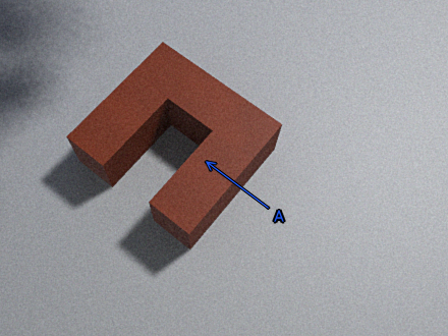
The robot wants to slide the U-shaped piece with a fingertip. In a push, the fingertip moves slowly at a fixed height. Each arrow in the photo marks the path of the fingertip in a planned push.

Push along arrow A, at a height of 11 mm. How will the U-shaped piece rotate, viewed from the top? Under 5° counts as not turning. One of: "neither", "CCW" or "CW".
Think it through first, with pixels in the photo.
The push goes from (268, 207) to (206, 162).
In the photo, it goes mostly left.
The center of mass is at (181, 138).
The push's line passes through the center of mass.
Pushing left, through the center of mass, slides it with almost no turn.
Answer: neither
